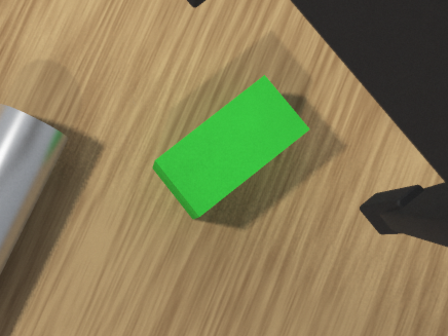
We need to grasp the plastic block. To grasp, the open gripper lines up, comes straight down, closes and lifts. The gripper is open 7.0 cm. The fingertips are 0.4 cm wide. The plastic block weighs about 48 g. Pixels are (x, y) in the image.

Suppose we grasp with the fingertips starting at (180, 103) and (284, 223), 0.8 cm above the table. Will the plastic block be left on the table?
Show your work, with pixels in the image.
Way in: clear.
The fingers overlap it by 2.2 cm from their tips.
Width at the pads: 2.8 cm
Once gripped, the pads press on it head-on.
Weight: about 48 g
Center of mass: (227, 149), 0.1 cm horizontally from the middle of where it's gripped
The pads can hold that.
Answer: No
